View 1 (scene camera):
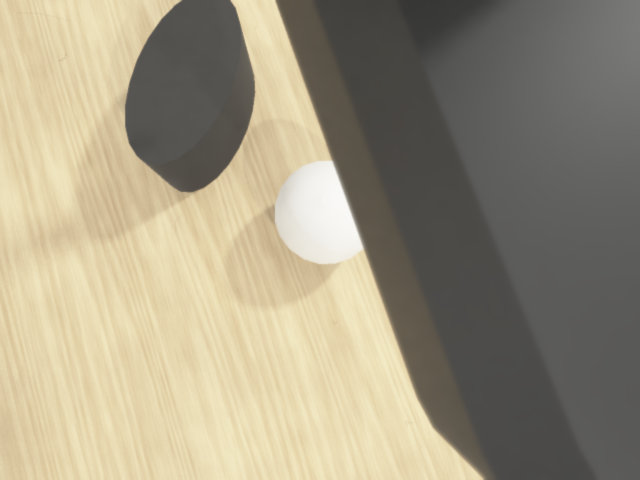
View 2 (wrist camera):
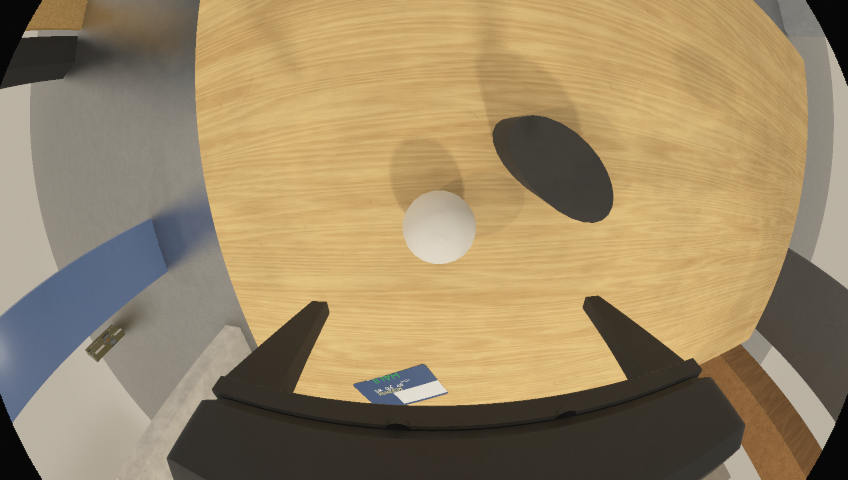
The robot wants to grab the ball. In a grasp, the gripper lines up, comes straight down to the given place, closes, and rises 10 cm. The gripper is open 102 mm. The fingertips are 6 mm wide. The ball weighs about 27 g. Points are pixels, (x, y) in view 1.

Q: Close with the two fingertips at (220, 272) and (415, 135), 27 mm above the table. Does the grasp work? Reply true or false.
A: true
